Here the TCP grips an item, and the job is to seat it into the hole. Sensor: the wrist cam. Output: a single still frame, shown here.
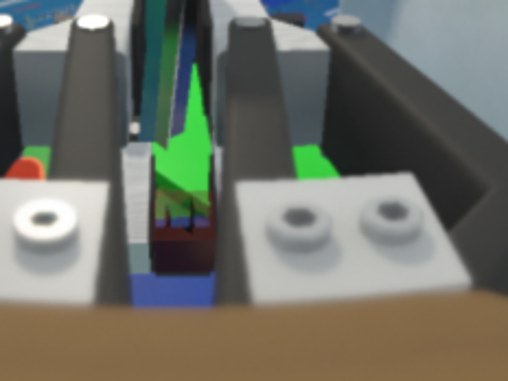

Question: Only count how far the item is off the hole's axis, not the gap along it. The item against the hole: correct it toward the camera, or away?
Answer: toward the camera

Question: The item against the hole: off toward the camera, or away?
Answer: away

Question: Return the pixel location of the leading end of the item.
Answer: (158, 132)

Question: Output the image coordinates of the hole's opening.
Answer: (184, 214)

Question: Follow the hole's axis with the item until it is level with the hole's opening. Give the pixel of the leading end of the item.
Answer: (160, 191)

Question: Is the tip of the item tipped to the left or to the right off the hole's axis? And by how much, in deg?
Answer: Left, 4°

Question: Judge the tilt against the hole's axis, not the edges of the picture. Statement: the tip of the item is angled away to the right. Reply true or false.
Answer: false

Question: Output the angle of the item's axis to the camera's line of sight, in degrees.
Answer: 37°

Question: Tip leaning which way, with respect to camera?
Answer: Toward the camera.

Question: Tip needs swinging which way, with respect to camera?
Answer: Away from the camera.

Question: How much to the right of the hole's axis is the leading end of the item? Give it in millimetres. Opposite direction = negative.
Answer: -6.6

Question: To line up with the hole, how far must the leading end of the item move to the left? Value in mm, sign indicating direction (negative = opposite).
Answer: -6.6
